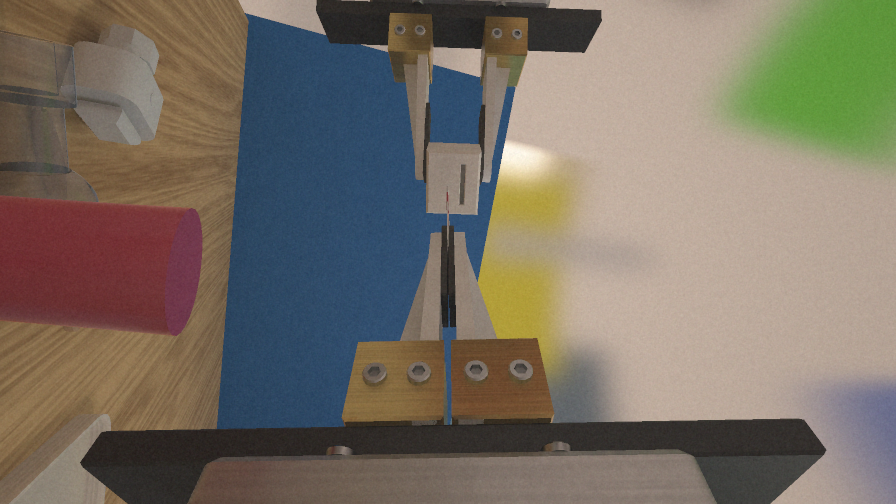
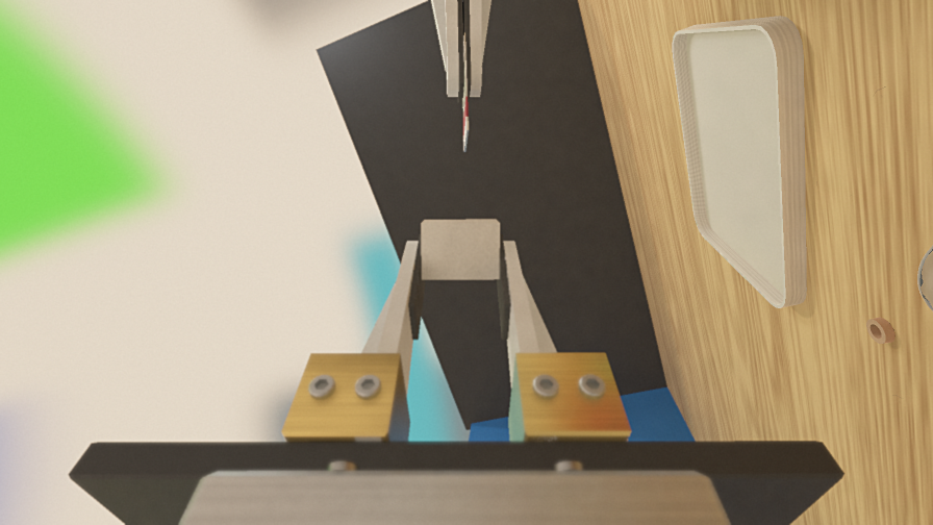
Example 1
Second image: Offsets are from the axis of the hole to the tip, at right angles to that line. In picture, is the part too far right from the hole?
Yes
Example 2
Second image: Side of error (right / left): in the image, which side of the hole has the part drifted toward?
Right
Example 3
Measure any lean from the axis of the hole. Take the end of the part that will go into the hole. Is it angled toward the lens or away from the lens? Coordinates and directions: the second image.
Toward the lens
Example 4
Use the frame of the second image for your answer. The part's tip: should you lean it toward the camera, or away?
away
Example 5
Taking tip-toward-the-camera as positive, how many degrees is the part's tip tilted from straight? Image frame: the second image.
13 degrees
